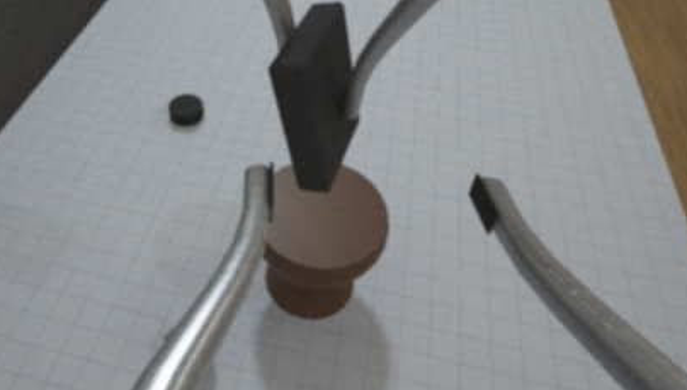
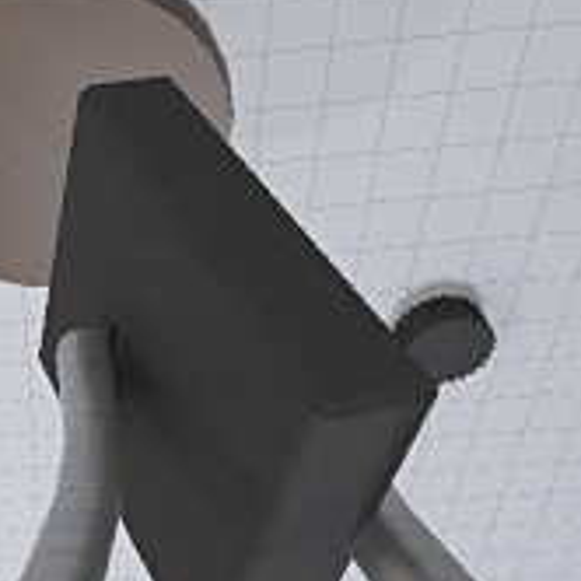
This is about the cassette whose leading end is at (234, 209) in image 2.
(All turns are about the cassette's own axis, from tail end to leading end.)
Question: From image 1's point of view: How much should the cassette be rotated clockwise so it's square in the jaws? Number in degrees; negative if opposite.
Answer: 18.7
